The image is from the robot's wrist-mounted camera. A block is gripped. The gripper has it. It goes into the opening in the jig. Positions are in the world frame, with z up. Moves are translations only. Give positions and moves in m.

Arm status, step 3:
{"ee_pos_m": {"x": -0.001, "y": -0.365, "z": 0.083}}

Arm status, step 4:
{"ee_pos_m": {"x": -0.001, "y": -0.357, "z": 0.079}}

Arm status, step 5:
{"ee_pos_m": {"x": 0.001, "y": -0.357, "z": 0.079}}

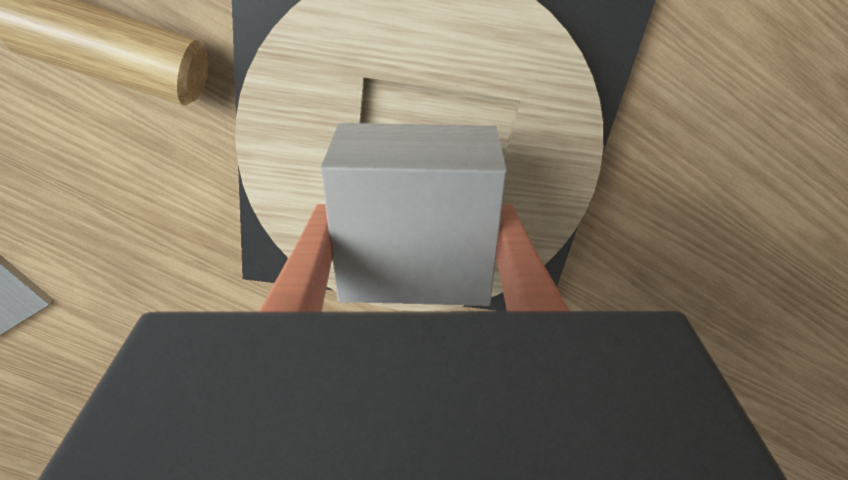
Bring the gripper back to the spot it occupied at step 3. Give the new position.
{"x": -0.001, "y": -0.365, "z": 0.083}
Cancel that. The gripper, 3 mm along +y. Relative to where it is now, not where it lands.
{"x": 0.000, "y": 0.003, "z": 0.000}
